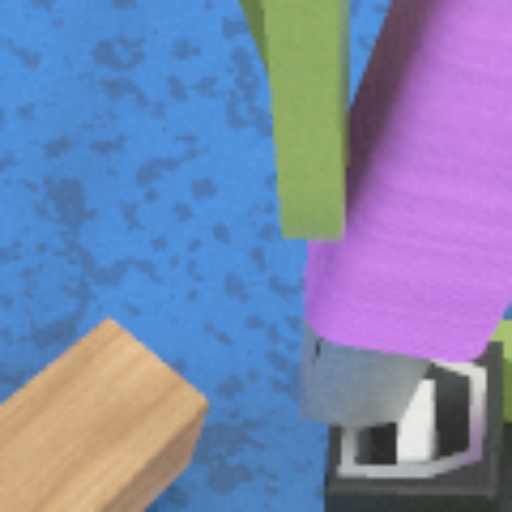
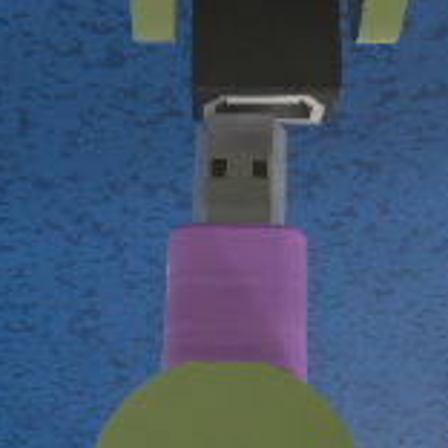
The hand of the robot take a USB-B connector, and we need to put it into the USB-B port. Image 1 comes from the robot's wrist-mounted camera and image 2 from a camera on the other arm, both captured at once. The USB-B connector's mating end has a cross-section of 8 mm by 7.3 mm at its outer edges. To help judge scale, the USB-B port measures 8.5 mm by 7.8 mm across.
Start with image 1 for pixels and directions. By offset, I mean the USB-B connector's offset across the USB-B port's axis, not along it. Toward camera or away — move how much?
2.5 mm toward the camera.
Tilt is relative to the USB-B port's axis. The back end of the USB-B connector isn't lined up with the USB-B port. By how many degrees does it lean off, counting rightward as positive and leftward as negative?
+18°
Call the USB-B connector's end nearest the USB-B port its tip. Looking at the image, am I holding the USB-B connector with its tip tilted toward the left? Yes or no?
Yes
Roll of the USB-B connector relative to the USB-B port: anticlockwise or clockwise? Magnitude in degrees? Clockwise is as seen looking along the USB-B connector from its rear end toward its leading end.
anticlockwise, 2 degrees
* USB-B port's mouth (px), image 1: (414,412)
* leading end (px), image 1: (351,379)
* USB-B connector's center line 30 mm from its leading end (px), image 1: (473,113)
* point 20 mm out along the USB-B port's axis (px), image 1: (399,245)
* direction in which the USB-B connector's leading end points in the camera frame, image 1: [-0.27, 0.44, 0.86]
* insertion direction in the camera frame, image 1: [0.04, 0.45, 0.89]
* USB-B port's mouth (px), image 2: (263,108)
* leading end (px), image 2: (241,132)
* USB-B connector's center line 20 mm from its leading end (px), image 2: (235,339)
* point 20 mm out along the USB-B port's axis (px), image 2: (263,339)
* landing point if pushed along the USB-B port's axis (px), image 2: (241,120)
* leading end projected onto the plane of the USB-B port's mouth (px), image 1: (352,388)
